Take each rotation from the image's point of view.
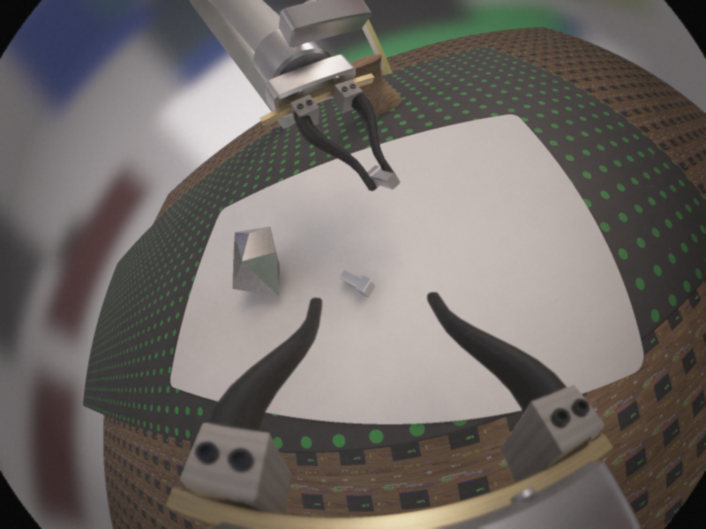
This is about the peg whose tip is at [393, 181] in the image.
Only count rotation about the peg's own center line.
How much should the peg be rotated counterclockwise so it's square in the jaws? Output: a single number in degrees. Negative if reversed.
-15

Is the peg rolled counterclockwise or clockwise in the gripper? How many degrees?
counterclockwise, 15°
